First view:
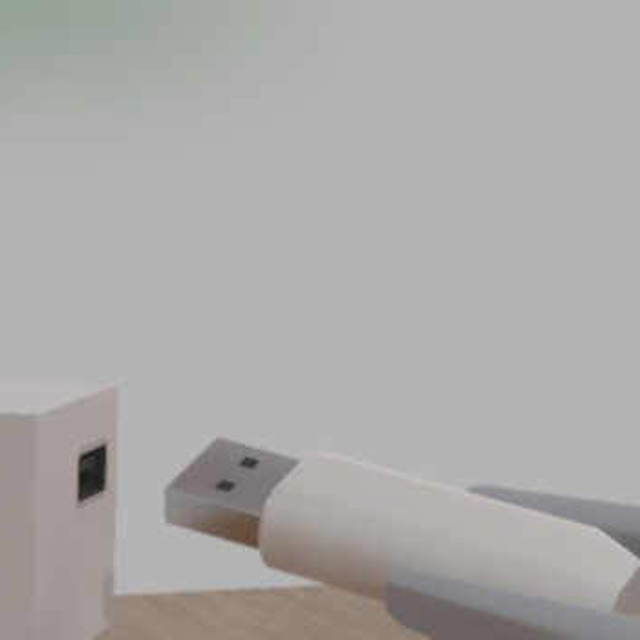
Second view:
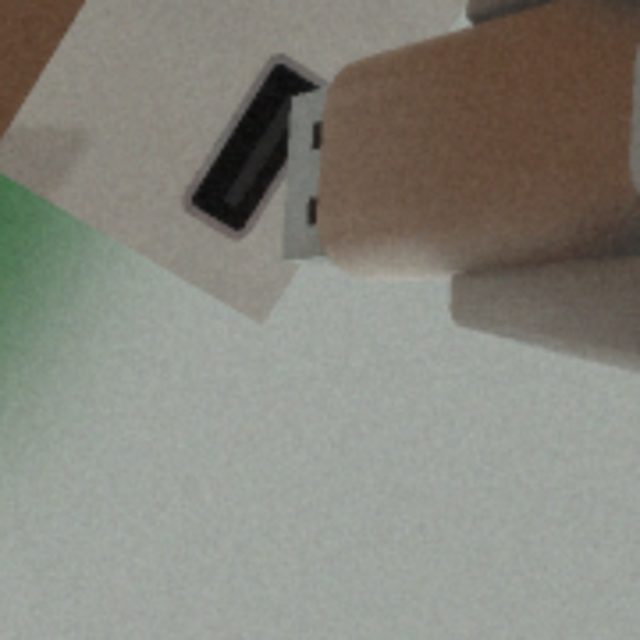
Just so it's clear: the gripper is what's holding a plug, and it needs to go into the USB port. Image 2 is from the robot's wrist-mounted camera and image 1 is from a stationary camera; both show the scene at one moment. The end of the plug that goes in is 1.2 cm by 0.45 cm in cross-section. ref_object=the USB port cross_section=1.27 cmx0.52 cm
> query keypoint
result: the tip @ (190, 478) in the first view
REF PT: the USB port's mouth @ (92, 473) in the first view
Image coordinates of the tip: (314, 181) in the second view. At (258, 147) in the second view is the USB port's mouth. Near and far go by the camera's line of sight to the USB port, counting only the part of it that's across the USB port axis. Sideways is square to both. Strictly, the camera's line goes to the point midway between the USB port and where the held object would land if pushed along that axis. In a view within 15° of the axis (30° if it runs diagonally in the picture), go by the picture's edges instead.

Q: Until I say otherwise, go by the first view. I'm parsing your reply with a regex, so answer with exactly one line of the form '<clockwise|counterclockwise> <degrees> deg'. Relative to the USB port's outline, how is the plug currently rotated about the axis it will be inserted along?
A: counterclockwise 24 deg

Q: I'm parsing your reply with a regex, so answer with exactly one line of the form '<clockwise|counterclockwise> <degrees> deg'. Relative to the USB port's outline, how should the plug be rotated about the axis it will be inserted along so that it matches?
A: clockwise 24 deg

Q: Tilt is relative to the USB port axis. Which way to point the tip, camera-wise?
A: Toward the camera.

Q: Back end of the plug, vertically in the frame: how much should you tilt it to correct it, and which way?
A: 12°, up
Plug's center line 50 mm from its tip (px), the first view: (619, 602)
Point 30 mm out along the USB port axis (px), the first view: (364, 484)
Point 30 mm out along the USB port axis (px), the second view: (434, 254)
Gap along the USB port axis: 11 mm
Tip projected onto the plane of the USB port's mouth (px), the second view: (256, 146)
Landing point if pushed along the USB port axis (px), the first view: (91, 474)

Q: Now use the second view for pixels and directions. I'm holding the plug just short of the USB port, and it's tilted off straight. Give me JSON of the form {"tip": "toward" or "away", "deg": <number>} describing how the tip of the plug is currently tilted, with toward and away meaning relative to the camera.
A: {"tip": "away", "deg": 11}

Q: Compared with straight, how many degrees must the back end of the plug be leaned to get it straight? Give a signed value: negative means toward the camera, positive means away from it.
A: +11°
